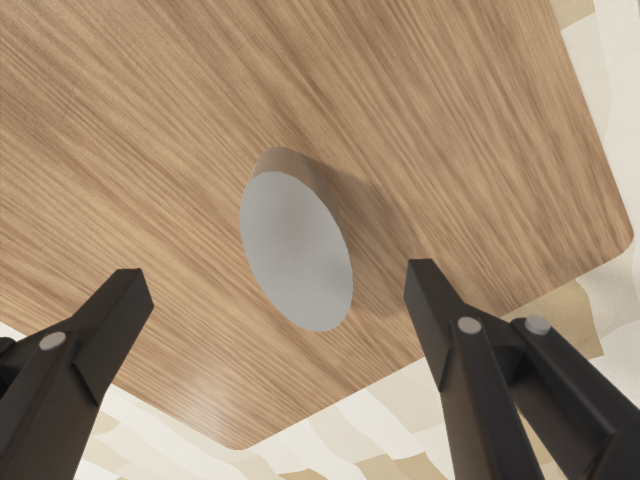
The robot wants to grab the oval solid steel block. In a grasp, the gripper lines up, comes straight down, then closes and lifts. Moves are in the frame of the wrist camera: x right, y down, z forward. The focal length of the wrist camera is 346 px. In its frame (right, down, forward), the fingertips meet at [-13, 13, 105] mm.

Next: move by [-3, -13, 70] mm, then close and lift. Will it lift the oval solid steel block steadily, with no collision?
Yes

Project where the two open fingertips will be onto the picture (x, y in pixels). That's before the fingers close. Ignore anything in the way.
[212, 243] and [366, 238]

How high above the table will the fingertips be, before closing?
18 mm

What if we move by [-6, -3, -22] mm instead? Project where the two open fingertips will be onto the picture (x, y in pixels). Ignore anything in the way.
[76, 290] and [402, 279]

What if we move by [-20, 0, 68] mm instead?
[176, 269] and [332, 264]

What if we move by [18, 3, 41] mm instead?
[239, 281] and [423, 275]

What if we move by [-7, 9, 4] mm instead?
[132, 313] and [379, 305]

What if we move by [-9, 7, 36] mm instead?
[170, 294] and [362, 287]

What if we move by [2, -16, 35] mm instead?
[196, 235] and [388, 229]

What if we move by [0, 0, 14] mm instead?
[168, 282] and [395, 275]
